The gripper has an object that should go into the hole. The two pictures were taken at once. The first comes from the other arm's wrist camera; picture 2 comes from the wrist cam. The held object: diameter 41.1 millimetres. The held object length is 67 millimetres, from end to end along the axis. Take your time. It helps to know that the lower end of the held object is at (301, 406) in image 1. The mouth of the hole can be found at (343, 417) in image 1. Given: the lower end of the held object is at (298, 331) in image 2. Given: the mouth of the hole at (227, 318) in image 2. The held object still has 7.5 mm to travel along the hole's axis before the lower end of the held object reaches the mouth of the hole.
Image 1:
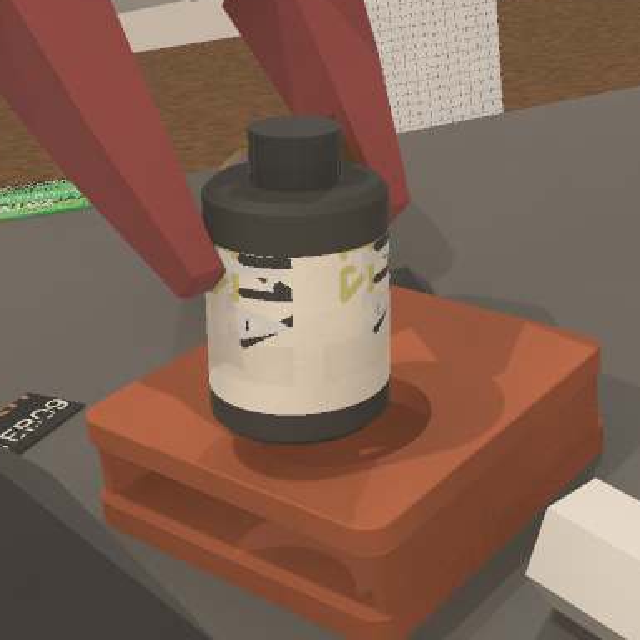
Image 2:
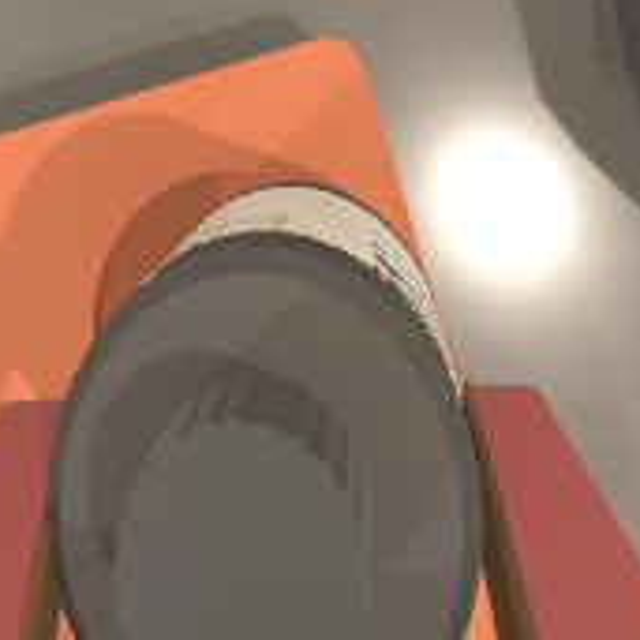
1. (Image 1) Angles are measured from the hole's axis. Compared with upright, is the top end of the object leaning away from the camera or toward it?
away
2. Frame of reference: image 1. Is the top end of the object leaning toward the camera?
No
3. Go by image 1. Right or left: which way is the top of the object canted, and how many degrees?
Right, 5 degrees
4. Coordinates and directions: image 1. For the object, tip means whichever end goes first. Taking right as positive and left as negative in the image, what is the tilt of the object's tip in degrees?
-5°
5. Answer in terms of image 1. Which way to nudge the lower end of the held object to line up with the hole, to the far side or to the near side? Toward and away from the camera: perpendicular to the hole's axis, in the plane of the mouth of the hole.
Far side
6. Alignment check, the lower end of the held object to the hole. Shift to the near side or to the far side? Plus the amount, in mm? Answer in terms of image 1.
Far side, 5 mm
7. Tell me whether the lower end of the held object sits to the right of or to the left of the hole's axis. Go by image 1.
Left
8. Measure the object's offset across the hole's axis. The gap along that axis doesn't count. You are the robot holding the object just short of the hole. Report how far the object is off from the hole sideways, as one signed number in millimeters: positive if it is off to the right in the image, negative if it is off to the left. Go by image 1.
-10 mm
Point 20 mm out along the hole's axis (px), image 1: (334, 343)
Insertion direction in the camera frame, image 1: [0.07, 0.94, 0.34]
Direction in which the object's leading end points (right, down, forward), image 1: [-0.02, 0.96, 0.27]
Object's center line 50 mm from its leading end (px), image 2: (263, 478)
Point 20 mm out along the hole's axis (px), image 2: (222, 357)
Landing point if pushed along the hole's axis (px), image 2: (296, 318)
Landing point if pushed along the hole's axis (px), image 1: (304, 434)
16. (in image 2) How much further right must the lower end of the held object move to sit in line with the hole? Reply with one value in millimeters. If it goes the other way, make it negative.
-11
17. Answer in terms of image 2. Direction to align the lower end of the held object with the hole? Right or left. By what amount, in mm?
Left, 11 mm
